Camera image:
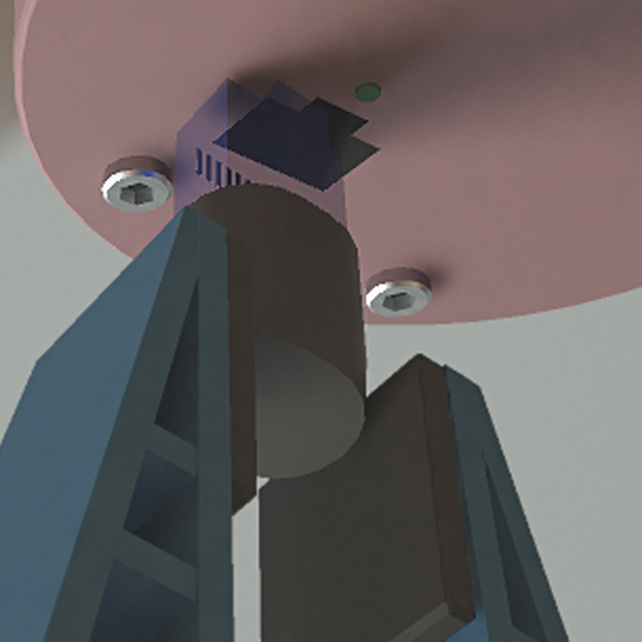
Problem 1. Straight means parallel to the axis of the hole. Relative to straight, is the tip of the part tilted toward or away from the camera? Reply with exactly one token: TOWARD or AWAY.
AWAY
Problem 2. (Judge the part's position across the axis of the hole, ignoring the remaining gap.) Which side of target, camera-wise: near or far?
Near.
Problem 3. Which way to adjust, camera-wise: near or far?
Far.
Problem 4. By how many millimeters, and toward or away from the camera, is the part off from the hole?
3.8 mm toward the camera.
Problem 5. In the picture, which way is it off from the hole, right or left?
left
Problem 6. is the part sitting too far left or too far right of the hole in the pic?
too far left
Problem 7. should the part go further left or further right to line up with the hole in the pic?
further right
